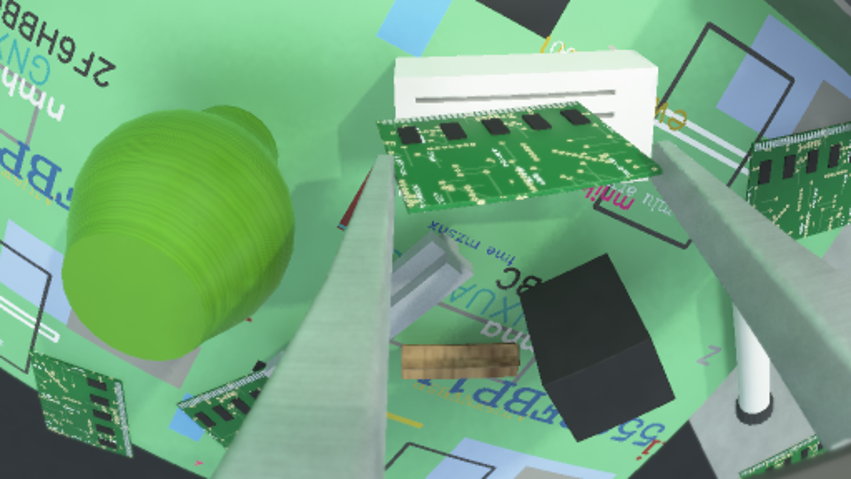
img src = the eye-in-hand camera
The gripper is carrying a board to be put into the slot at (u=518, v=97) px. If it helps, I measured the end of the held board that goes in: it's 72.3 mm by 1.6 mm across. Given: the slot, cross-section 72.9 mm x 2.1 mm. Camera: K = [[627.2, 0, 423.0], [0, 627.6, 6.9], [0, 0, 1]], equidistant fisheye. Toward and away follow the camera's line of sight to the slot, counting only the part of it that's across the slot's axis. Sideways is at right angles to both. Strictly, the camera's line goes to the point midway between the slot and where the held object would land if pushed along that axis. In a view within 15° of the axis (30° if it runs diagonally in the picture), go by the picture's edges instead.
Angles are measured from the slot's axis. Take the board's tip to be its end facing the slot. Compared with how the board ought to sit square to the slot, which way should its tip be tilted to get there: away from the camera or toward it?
Away from the camera
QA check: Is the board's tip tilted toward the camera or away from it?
The tip is tilted 5° toward the camera.
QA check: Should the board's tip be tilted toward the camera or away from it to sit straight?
The tip should be tilted 5° away from the camera.
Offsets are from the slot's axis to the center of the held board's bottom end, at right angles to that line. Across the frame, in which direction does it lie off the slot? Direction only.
left
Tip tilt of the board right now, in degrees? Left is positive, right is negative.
+9°
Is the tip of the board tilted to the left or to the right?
The tip is tilted to the left.
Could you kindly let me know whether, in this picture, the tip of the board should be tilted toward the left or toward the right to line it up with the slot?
The tip should be tilted toward the right.
